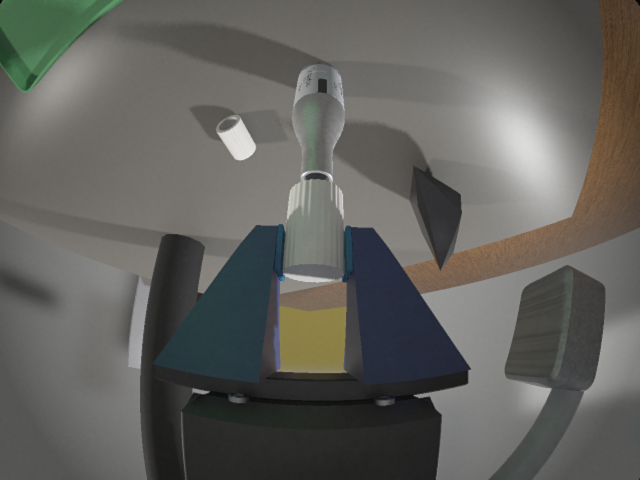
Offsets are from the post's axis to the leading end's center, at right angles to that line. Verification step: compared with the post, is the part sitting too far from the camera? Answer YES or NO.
NO
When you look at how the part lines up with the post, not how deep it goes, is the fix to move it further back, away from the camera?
Yes
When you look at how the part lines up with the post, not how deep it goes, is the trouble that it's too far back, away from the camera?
No
